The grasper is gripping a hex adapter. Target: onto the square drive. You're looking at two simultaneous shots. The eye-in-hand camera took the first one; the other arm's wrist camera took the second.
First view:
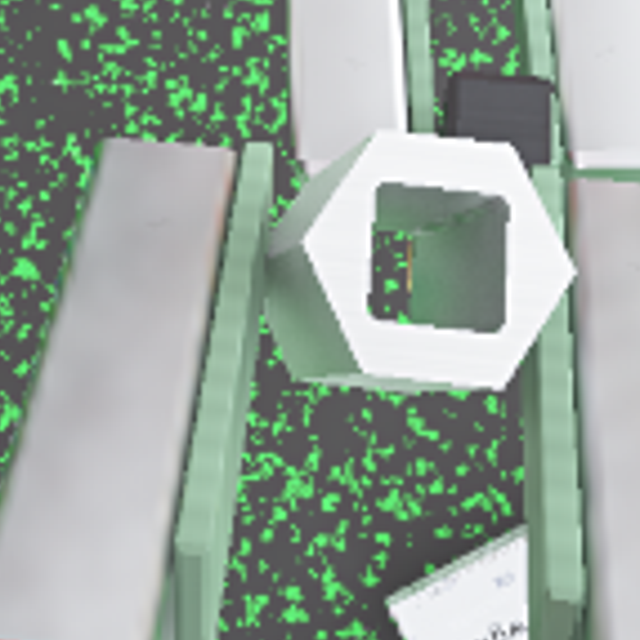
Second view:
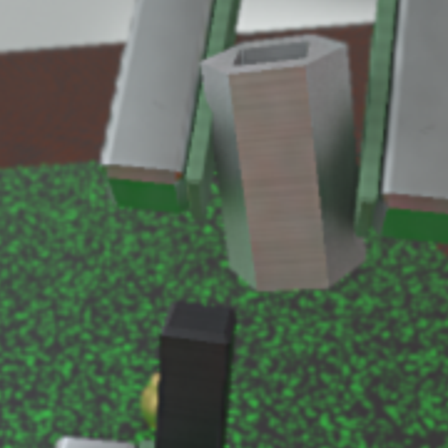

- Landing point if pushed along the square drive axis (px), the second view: (295, 278)
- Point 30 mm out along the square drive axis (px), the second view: (214, 107)
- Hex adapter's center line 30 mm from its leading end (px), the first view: (432, 259)
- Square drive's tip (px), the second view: (199, 316)
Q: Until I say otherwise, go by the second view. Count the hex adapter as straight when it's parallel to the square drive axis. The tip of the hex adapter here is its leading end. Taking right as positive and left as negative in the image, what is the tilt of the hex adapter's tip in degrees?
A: 11.5°
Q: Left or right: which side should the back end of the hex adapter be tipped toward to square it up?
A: Right
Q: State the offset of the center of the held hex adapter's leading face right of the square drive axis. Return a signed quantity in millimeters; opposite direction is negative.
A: 13
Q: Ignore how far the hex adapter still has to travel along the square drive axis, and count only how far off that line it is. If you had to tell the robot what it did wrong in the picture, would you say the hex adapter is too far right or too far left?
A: I'd say it's too far right.
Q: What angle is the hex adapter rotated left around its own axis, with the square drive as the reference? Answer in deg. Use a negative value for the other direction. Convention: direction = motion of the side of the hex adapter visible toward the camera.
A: 0.0
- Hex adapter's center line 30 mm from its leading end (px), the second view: (273, 67)
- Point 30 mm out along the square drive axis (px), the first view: (523, 57)
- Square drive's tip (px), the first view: (499, 123)
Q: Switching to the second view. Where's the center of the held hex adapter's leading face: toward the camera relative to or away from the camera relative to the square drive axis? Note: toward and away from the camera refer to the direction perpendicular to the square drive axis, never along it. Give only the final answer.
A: Away
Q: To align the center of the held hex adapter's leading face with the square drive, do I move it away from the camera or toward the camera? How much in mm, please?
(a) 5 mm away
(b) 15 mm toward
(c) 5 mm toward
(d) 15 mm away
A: b
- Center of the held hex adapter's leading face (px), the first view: (355, 285)
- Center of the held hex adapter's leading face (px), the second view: (297, 265)
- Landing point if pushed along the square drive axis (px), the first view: (355, 286)
